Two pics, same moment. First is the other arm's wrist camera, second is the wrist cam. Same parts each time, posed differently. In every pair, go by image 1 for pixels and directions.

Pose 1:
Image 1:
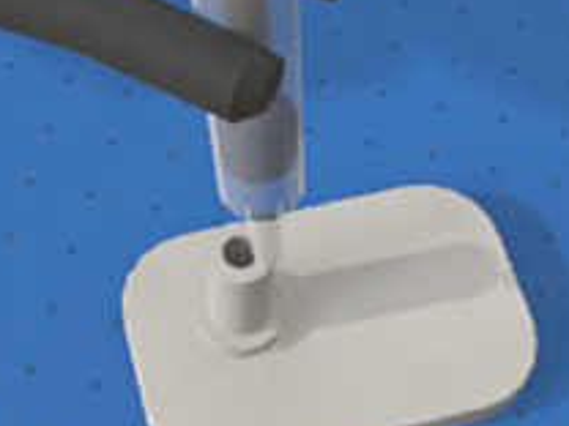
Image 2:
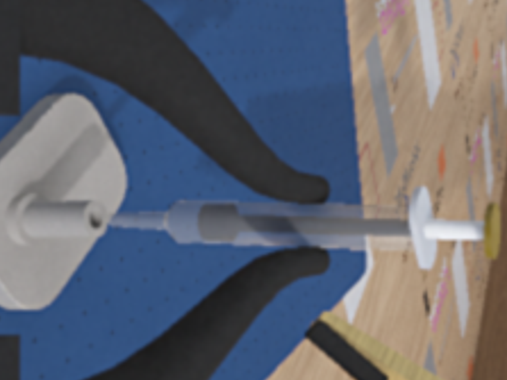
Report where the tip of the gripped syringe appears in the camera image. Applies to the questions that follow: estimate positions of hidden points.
(268, 259)

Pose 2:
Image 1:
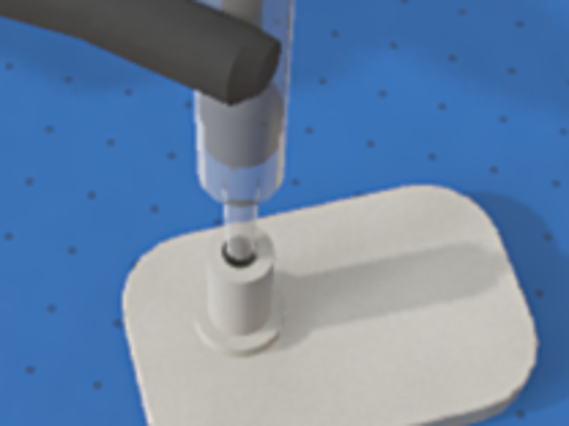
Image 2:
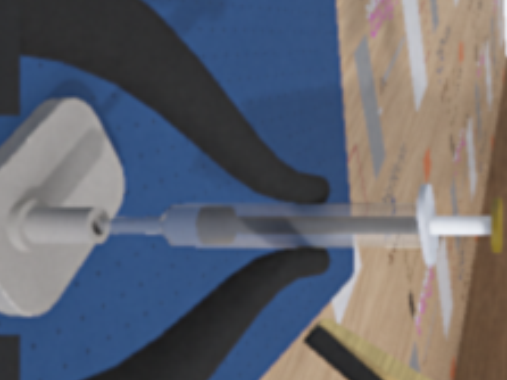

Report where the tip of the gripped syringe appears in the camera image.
(240, 247)
